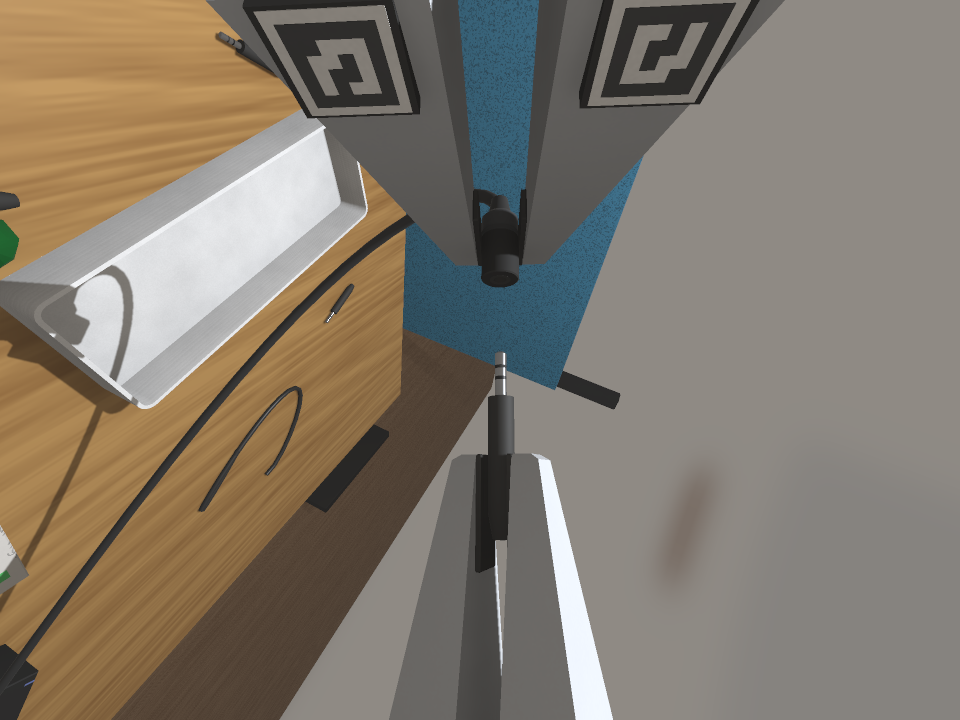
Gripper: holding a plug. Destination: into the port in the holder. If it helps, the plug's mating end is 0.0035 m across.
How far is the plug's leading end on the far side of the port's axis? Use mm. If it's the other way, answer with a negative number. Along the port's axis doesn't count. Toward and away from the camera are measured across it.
0
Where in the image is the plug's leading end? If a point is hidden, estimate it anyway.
(500, 352)
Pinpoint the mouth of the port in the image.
(500, 279)
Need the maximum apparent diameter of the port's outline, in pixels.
13 px
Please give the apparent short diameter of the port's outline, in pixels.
6 px
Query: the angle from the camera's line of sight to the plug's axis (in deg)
73°
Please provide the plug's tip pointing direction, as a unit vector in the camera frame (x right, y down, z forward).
[0.01, -0.96, 0.27]
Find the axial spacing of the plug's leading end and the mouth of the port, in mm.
25 mm
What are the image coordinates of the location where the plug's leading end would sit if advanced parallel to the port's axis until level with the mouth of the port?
(500, 279)
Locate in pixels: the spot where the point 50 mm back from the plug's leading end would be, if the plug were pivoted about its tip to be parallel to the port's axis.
(501, 526)
